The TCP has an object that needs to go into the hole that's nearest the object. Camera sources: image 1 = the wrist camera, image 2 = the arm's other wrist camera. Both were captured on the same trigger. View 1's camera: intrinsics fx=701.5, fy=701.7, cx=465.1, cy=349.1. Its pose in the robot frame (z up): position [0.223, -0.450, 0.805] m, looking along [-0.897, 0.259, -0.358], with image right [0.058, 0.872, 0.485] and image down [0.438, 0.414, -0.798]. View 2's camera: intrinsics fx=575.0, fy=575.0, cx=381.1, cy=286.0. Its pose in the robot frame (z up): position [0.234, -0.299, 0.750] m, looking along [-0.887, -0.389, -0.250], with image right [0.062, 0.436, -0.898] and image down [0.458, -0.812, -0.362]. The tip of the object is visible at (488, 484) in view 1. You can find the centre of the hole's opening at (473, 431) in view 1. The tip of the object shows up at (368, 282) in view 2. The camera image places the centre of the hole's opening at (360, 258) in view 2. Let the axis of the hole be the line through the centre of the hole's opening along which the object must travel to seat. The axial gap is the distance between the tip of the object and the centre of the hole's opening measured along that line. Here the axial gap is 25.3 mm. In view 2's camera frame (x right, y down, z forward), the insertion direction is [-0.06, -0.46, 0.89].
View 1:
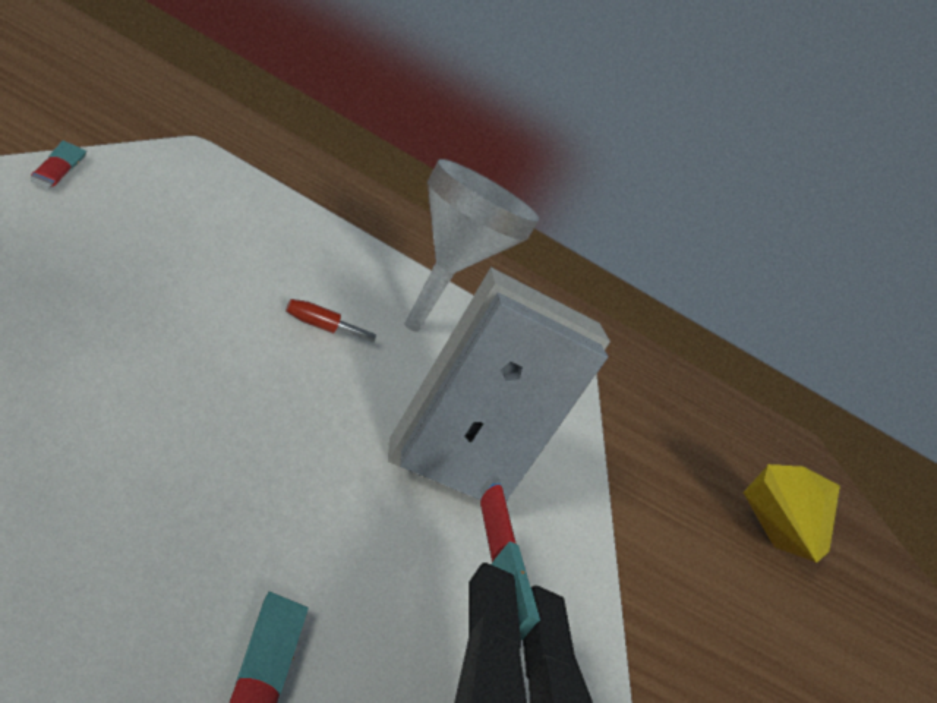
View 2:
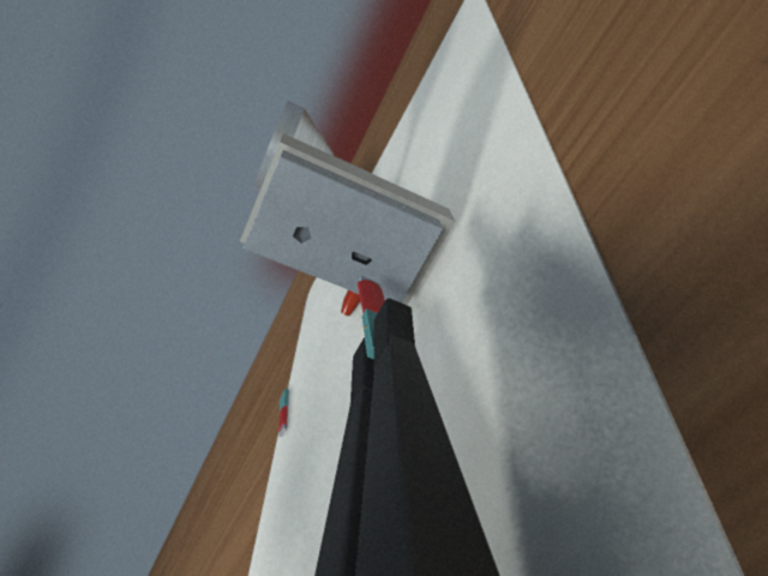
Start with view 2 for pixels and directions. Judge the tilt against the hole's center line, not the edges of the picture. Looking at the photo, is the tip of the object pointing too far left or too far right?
It's pointing too far left.

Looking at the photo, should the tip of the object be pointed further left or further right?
It should be pointed further right.

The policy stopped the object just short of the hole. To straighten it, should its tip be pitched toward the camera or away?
Its tip should be pitched toward the camera.

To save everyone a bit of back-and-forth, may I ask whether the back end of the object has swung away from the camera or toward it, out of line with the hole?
Toward

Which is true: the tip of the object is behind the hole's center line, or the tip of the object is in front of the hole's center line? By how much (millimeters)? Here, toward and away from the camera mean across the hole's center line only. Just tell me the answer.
2.7 mm in front

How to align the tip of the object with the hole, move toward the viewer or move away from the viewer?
away
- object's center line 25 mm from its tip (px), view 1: (503, 548)
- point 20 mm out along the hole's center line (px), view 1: (477, 468)
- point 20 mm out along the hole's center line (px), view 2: (362, 282)
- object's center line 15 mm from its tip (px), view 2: (373, 300)
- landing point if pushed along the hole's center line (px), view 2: (365, 251)
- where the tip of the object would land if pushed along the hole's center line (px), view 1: (481, 436)

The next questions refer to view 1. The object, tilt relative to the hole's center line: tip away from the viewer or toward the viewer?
toward

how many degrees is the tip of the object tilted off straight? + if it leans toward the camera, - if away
+4°

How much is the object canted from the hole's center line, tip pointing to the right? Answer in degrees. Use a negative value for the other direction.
-3

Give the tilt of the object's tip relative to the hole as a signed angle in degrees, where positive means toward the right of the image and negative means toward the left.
-3°
